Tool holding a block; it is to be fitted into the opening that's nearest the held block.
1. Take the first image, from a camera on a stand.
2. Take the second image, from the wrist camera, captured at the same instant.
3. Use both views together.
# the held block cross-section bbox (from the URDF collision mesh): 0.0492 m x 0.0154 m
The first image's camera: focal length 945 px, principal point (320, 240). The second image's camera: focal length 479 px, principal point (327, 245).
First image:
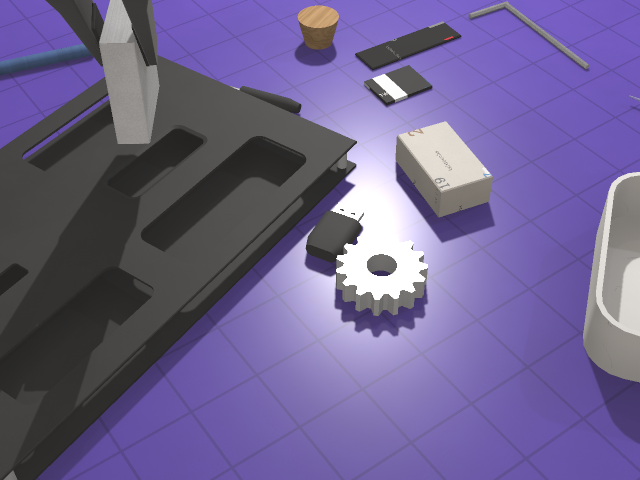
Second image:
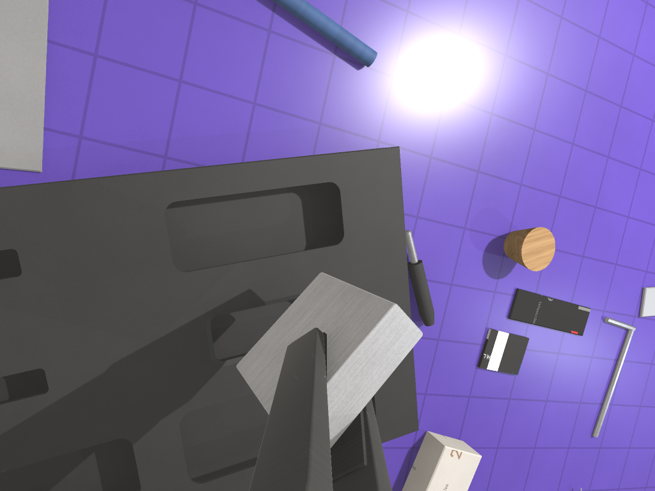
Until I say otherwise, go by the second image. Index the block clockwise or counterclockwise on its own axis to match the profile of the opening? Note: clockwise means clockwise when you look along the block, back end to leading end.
clockwise
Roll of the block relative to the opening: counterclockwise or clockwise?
counterclockwise
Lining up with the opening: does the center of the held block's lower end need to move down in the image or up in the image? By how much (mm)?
6.9 mm down
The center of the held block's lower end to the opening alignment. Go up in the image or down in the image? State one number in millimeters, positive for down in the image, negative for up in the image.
6.9
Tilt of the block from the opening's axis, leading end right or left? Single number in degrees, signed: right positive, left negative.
-2
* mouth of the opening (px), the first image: (156, 160)
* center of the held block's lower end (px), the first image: (139, 113)
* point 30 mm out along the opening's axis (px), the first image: (148, 113)
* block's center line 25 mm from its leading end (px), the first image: (132, 70)
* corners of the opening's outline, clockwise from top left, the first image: (103, 182), (176, 125), (206, 139), (134, 198)
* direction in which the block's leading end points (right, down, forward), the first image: [0.00, 0.73, 0.69]
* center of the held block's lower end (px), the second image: (292, 329)
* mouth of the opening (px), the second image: (274, 326)
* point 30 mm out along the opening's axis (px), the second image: (296, 349)
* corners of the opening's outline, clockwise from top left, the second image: (209, 317), (328, 292), (332, 334), (216, 363)
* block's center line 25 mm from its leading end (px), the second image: (317, 349)
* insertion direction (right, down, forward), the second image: [-0.38, -0.14, 0.91]
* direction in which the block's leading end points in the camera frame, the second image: [-0.41, -0.12, 0.90]
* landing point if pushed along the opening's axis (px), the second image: (273, 311)
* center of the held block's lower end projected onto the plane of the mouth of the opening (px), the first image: (146, 154)
